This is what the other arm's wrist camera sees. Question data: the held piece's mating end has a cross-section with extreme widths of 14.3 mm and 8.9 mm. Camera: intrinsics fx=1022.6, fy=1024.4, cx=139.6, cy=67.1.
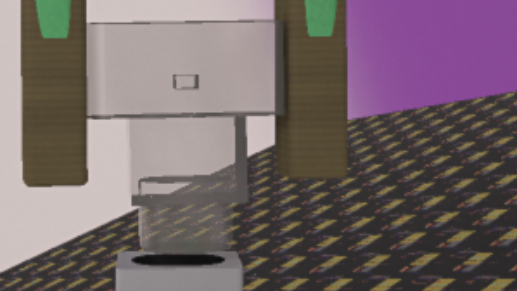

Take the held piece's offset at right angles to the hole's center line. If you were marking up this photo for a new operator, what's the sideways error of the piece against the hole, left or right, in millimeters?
Right, 1 mm
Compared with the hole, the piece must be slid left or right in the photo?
Left
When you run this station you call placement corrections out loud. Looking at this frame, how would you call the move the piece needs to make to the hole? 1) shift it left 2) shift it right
1
